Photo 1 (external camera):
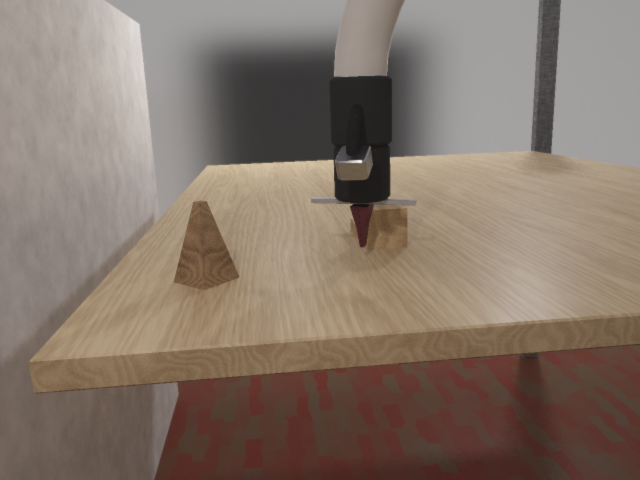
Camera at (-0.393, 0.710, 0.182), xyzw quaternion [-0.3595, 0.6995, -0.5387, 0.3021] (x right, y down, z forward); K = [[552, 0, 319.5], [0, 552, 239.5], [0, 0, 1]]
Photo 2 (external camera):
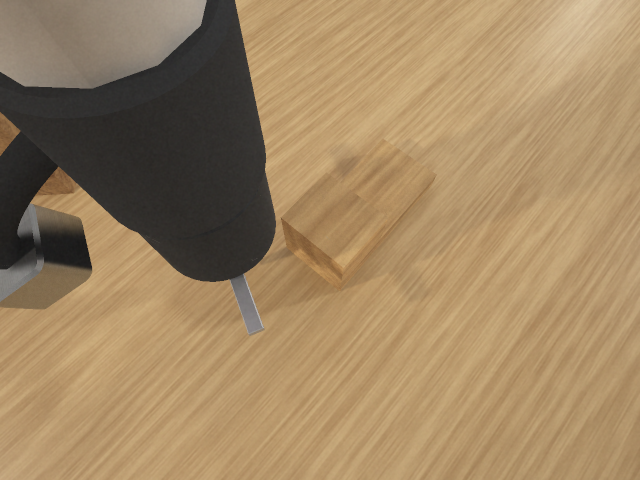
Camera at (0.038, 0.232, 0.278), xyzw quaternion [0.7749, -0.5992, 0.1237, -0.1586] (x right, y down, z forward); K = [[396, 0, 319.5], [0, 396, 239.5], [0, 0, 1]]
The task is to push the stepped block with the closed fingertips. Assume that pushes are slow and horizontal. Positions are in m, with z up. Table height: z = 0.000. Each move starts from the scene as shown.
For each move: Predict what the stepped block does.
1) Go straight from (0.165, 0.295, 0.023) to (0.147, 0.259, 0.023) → It slides, and turns counterclockwise by about 20° (seen from above).
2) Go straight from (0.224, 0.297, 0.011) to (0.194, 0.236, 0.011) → It slides, and turns clockwise by about 20° (seen from above).
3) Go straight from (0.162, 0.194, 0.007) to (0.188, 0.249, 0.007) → It slides, and turns counterclockwise by about 25° (seen from above).
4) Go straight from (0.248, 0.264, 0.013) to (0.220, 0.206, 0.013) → It slides, and turns clockwise by about 25° (seen from above).
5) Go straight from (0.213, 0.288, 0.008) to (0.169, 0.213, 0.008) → It slides, and turns clockwise by about 35° (seen from above).
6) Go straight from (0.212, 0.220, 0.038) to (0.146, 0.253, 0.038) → It slides along with almost no turn.
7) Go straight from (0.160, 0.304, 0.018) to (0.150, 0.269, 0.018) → It slides, and turns counterclockwise by about 15° (seen from above).
